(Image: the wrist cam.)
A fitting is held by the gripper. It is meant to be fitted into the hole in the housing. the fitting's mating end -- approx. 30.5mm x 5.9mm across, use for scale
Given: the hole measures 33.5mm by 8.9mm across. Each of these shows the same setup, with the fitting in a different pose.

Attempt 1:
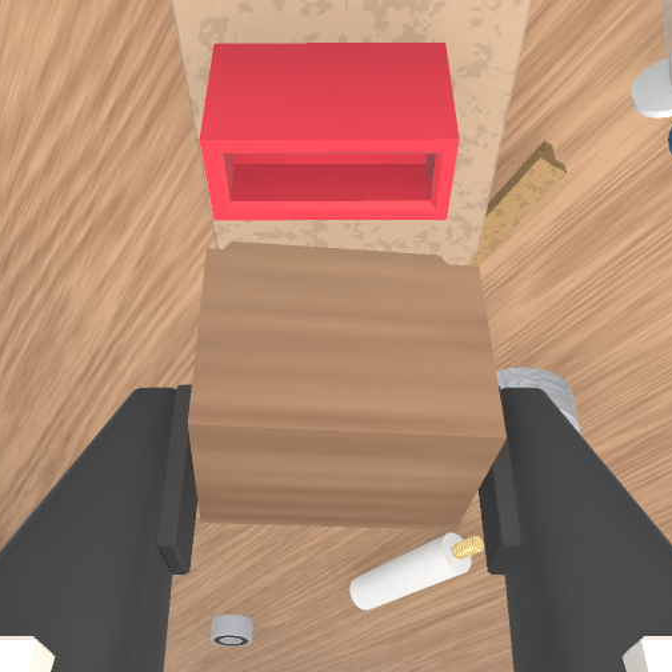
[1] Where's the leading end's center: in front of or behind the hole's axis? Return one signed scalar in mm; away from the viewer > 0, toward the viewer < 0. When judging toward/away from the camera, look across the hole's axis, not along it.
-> -4
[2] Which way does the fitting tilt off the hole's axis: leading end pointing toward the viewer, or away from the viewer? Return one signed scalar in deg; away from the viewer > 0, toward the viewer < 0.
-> -0.2
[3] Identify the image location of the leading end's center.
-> (334, 263)
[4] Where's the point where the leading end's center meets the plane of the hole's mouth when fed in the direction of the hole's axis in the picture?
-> (334, 161)
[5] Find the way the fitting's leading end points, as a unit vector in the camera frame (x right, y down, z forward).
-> [-0.02, -0.86, 0.51]
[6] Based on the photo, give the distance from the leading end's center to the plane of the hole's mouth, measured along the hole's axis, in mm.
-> 22 mm

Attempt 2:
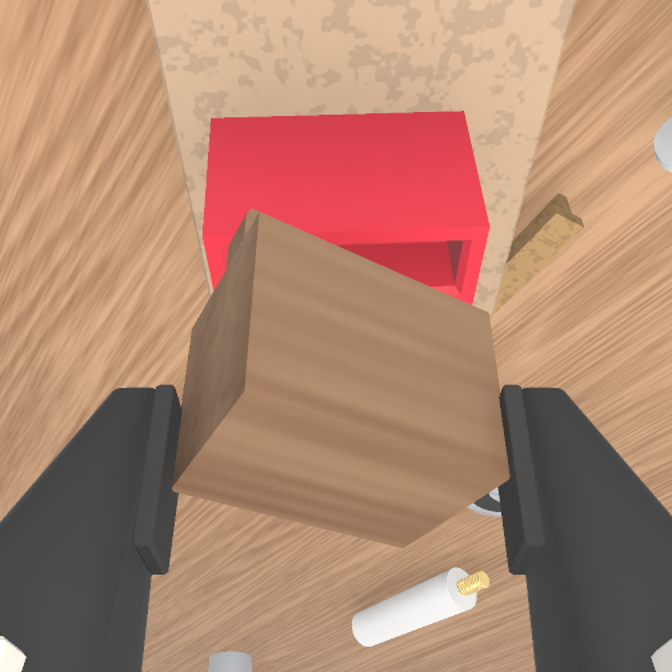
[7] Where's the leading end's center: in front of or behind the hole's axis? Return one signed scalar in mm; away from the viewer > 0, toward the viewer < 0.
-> -3
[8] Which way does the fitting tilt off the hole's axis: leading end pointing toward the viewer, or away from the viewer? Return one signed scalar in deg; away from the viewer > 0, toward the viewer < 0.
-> 0.3
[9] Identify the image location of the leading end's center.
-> (338, 264)
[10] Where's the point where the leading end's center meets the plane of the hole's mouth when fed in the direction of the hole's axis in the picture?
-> (337, 255)
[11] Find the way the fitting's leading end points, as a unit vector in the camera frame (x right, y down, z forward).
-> [0.00, -0.86, 0.51]
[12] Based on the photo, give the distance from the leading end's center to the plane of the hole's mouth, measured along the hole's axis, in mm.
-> 2 mm

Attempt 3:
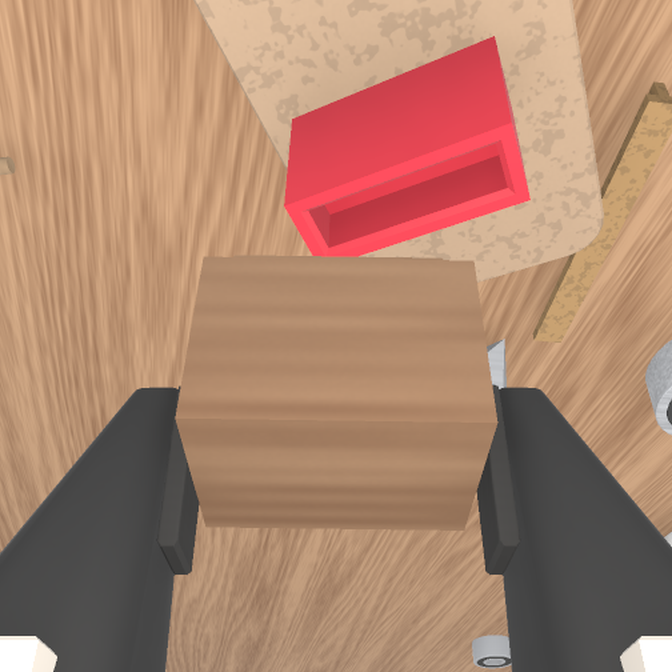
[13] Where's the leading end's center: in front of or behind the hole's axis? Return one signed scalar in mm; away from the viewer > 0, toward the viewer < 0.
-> -9
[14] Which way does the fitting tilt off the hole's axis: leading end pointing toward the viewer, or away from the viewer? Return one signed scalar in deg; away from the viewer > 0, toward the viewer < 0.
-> 1.4
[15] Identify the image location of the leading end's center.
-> (338, 272)
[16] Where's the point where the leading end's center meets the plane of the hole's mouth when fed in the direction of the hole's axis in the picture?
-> (341, 159)
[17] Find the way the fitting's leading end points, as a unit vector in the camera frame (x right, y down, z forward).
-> [0.01, -0.82, 0.57]
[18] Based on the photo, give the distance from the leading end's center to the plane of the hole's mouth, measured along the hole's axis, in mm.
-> 27 mm
